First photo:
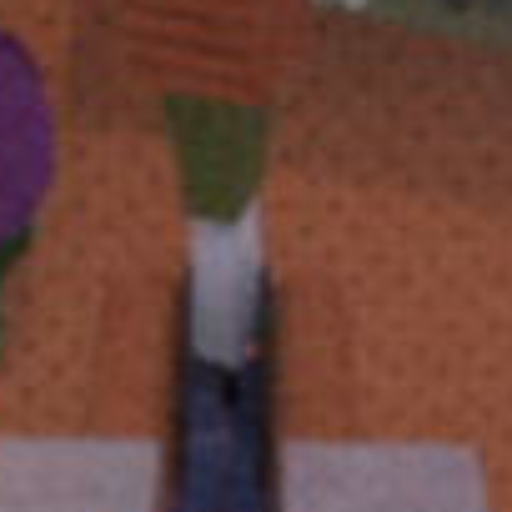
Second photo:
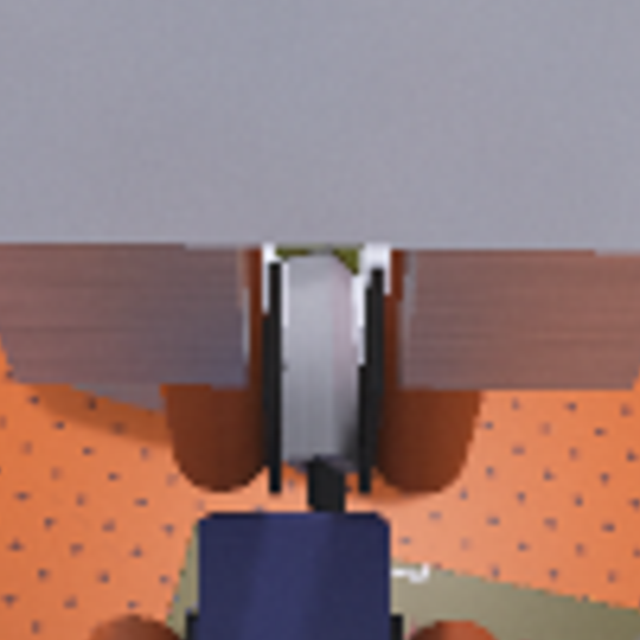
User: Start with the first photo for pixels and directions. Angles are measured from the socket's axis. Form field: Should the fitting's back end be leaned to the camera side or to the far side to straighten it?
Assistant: The back end should be leaned 5° to the far side.
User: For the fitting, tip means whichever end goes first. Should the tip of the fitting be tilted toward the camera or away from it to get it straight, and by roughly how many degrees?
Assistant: Toward the camera, 5°
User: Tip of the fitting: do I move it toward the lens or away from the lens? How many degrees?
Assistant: Toward the lens, 5°
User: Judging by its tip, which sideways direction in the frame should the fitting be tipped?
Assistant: Left
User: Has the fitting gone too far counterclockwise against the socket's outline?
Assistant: No
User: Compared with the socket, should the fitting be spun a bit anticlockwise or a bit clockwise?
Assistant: anticlockwise
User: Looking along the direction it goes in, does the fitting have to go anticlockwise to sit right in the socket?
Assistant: Yes
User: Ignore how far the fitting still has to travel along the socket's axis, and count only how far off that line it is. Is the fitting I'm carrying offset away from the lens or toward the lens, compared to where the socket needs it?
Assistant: It's offset away from the lens.
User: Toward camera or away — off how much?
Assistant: 1.9 mm away from the camera.
